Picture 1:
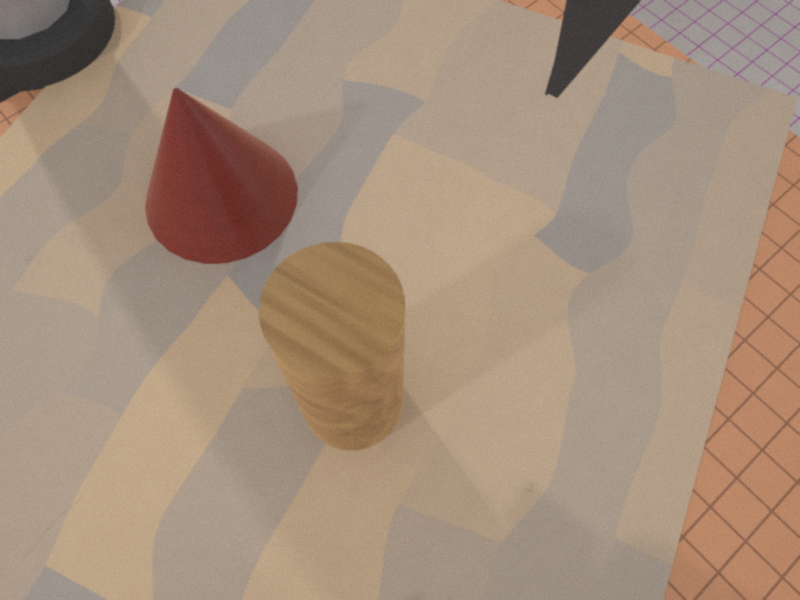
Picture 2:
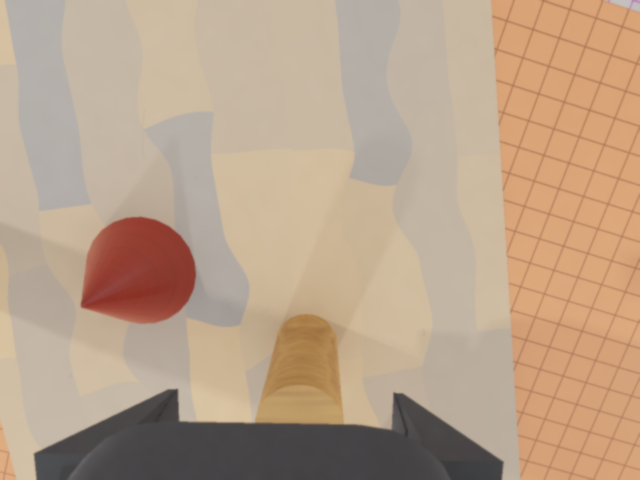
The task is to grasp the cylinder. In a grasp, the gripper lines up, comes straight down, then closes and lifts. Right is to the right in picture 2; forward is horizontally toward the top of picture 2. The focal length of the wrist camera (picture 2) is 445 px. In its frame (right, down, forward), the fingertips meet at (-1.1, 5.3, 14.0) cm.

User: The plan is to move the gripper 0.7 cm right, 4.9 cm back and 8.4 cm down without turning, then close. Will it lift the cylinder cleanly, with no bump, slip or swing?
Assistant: Yes.

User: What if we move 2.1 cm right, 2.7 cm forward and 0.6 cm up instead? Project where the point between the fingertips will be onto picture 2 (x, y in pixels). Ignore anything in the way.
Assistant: (356, 333)

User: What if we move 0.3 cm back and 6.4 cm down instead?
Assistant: (297, 339)
